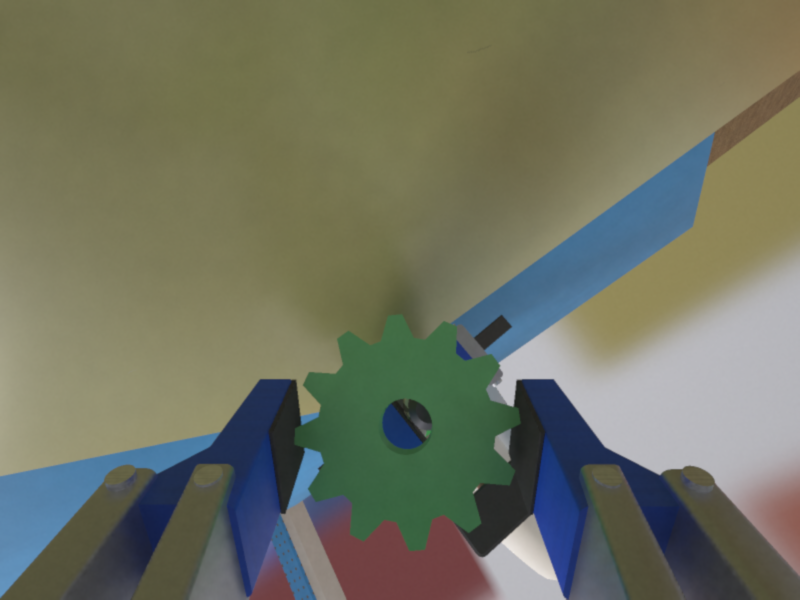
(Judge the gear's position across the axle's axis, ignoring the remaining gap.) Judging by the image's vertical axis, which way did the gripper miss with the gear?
Down

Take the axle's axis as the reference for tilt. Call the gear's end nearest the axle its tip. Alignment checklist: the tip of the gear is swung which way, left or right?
right

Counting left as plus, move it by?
-6.0 mm
